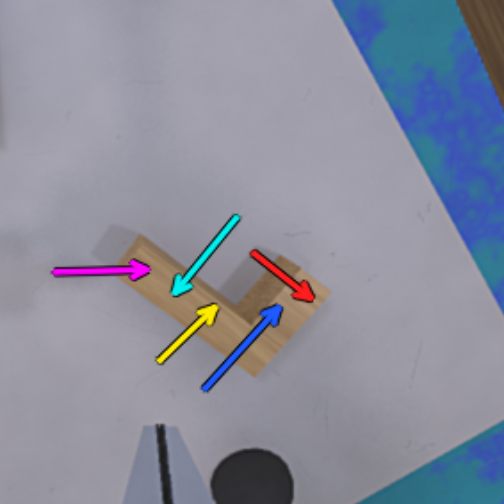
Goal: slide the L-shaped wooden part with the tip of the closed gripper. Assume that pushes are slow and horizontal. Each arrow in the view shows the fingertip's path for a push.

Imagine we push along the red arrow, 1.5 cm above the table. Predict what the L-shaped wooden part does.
It slides, and turns clockwise by about 35° (seen from above).
